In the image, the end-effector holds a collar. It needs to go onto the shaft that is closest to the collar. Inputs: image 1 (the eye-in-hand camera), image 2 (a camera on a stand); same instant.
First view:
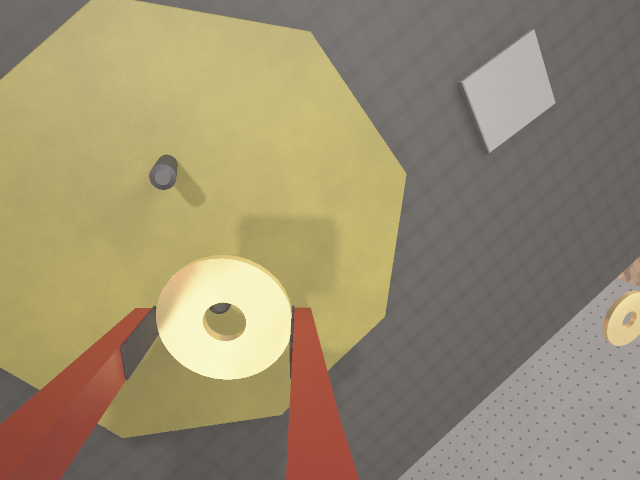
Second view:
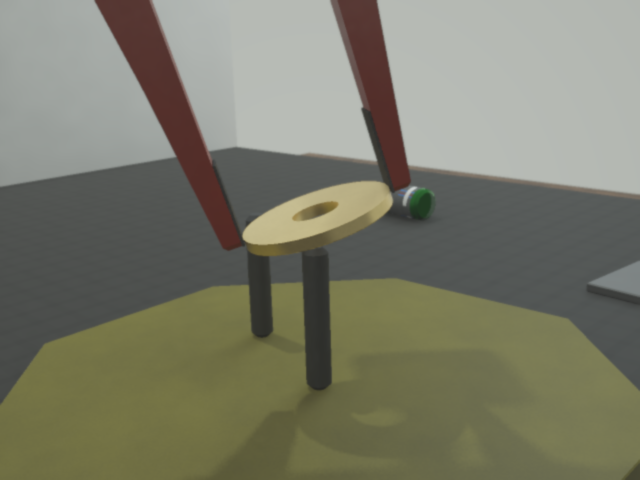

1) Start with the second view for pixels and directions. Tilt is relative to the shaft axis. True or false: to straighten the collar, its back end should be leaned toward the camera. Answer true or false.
false
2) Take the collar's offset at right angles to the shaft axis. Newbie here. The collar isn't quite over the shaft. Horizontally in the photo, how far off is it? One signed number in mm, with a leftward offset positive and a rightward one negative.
-1.7 mm
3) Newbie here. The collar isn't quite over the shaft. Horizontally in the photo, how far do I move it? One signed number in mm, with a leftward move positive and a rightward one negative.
+1.7 mm
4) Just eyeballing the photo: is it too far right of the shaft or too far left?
It's too far right.
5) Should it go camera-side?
No.
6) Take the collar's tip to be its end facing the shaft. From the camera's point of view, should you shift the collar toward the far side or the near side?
The far side
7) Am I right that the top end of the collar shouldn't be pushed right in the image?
No
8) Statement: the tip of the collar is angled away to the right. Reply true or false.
true
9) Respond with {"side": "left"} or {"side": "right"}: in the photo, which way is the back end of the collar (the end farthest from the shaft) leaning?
{"side": "left"}
